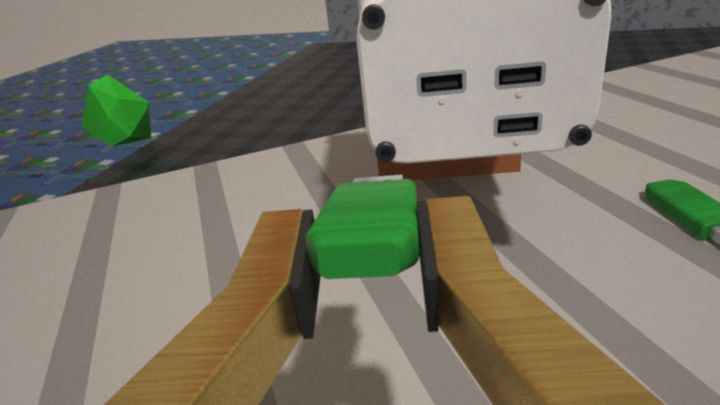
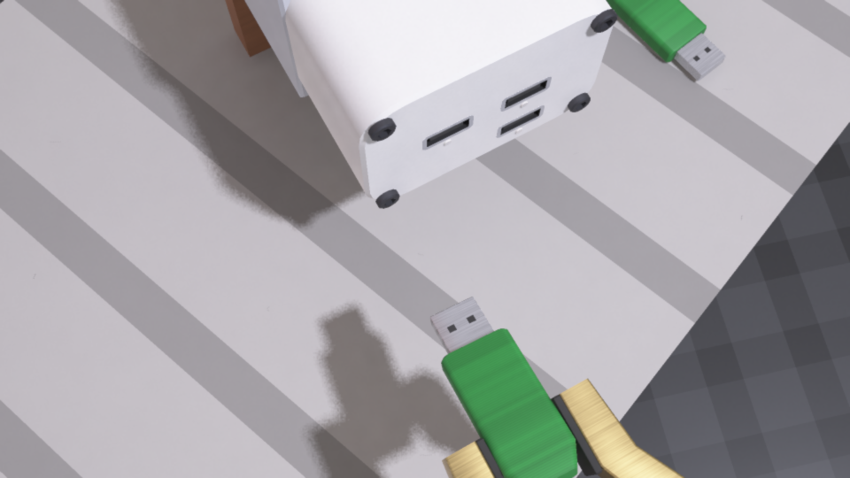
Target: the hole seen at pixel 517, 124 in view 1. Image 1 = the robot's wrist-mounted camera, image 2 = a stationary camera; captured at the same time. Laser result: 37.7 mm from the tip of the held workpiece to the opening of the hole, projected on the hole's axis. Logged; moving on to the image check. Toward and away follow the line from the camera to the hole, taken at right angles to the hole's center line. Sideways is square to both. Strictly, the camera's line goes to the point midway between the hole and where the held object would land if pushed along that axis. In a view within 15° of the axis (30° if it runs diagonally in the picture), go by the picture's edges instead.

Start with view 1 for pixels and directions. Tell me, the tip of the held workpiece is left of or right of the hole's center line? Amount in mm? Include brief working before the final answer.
Leading end at x=378, y=185, hole at x=517, y=124
Gap along the axis ≈ 37.7 mm
Pushed straight in, it lands at x=378, y=129
Its miss has a component of 133.1 px left
Scale that way ≈ 3.31 px/mm
Offset = 133.1 / 3.31 = 40.2 mm
=> 40.2 mm left
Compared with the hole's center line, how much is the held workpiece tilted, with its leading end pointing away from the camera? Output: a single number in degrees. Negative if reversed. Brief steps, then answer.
Leading end at x=378, y=185
50 mm back along its center line: x=358, y=261
If it were straight, that would be at x=378, y=329
The difference has a component of 65.9 px closer to the camera
At about 5.28 px/mm, that's 65.9 / 5.28 = 12.5 mm
Its tail end leans asin(12.5 / 50) = 14° that way, so its leading end points farther from the camera
=> 14
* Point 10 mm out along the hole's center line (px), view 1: x=525, y=137
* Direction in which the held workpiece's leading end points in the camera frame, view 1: [0.10, -0.26, 0.96]
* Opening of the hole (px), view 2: x=520, y=121
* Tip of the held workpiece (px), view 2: x=451, y=310
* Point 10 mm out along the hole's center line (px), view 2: x=539, y=151
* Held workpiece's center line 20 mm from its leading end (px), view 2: x=489, y=374
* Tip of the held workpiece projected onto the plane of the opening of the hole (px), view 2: x=380, y=187
